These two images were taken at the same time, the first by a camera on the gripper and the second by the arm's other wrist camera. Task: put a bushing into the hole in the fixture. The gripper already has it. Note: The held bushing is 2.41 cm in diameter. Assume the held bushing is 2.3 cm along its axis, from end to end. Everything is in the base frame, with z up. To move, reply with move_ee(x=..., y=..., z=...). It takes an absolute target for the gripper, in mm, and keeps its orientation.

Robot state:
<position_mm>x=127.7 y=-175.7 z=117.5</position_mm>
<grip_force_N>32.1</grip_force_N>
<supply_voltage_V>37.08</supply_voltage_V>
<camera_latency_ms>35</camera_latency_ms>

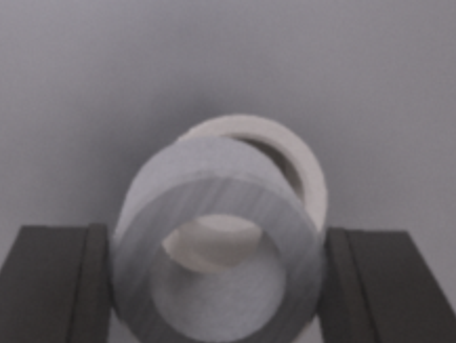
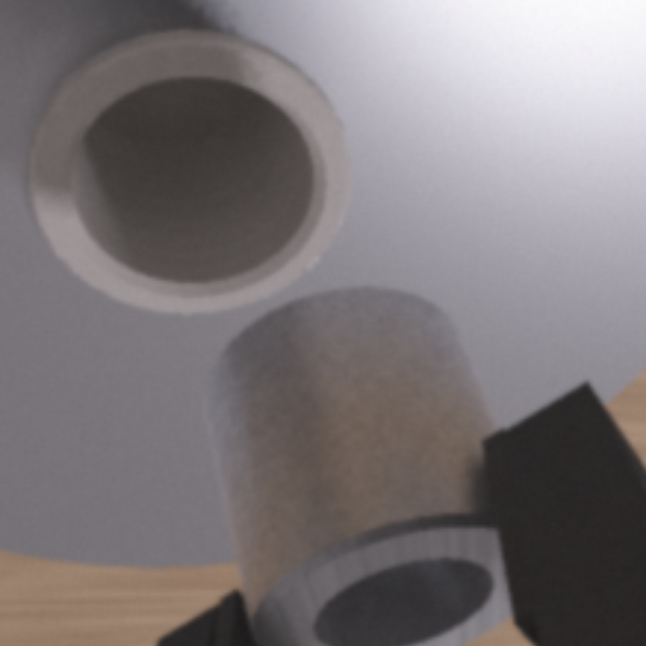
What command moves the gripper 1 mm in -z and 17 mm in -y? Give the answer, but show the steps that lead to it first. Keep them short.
Now at x=127.7 y=-175.7 z=117.5
Move by x=0.0 y=-17.0 z=-1.0
x: 127.7 + 0.0 = 127.7
y: -175.7 - 17.0 = -192.7
z: 117.5 - 1.0 = 116.5
Answer: move_ee(x=127.7, y=-192.7, z=116.5)
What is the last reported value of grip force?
32.1 N
